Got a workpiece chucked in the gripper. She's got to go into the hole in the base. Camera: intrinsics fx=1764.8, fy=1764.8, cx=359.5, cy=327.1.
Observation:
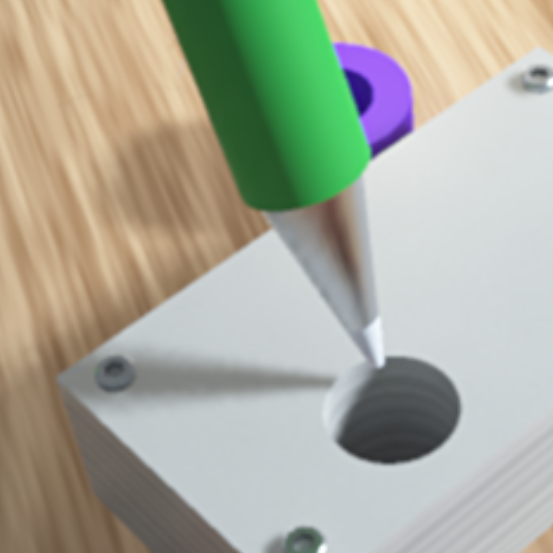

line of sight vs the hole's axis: 38°
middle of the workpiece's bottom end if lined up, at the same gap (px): (390, 393)

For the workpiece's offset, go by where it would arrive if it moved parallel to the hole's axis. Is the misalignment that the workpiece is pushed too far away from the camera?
Yes

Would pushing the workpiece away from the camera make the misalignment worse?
Yes

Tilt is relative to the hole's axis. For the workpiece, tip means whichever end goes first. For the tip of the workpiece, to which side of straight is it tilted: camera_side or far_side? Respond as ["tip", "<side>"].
["tip", "camera_side"]
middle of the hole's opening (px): (392, 408)
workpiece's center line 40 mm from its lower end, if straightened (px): (351, 121)
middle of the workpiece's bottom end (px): (377, 364)
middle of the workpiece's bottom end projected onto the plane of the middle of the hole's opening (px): (378, 379)
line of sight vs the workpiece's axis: 56°
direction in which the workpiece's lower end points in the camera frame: [0.30, 0.79, 0.54]
